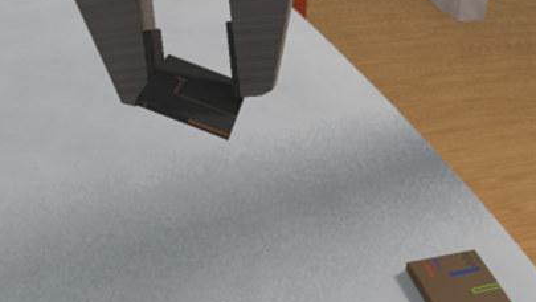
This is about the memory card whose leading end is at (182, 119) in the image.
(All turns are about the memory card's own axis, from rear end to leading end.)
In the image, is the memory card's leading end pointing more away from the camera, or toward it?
Toward

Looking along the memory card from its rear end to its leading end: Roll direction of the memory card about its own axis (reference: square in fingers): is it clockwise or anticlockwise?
Anticlockwise
